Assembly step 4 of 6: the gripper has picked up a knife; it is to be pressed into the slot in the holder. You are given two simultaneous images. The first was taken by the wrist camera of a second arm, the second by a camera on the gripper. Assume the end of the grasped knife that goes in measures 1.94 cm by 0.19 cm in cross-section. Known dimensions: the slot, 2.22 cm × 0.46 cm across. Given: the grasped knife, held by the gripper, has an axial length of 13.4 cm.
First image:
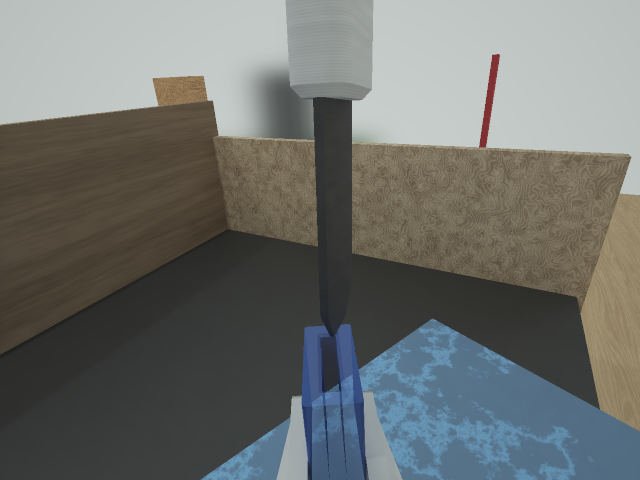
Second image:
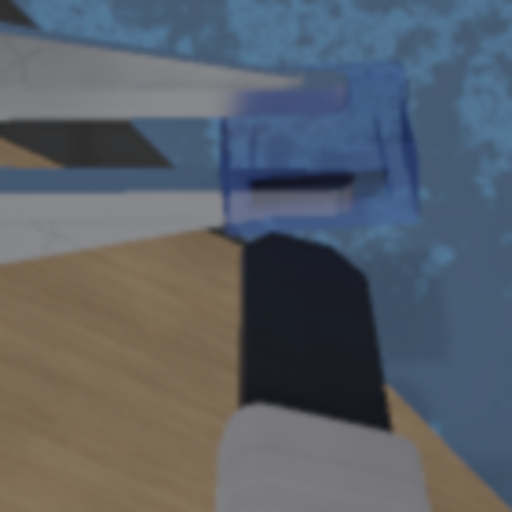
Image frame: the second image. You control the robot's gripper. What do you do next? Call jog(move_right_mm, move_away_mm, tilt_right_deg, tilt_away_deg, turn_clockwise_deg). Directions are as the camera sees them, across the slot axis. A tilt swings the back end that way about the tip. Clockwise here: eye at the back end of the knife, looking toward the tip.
jog(3.5, -2.6, -1, -2, -21)
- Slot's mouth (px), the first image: [329, 358]
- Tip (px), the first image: [338, 325]
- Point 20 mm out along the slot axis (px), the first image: [325, 292]
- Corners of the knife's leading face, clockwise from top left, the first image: [341, 315], [345, 316], [334, 337], [330, 336]
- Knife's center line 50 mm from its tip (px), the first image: [335, 108]
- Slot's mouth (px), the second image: [320, 190]
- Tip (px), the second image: [301, 240]
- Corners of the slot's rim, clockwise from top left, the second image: [250, 182], [388, 171], [389, 198], [252, 208]
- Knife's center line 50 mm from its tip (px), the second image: [317, 437]
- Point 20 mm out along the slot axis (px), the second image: [325, 245]
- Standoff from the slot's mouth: 12.4 mm
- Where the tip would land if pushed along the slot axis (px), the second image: [299, 206]
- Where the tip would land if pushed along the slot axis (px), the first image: [340, 367]
